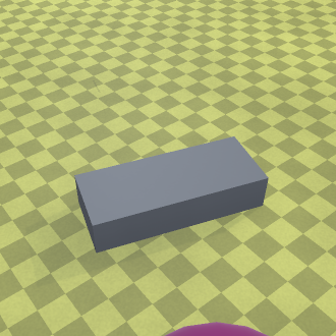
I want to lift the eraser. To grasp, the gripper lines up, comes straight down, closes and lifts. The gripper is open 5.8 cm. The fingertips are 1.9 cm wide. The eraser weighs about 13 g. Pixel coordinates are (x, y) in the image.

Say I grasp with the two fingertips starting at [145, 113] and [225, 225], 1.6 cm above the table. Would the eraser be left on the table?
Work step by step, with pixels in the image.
Way in: clear.
Between the pads: nothing. They close 0.4 cm short of it.
Answer: Yes.
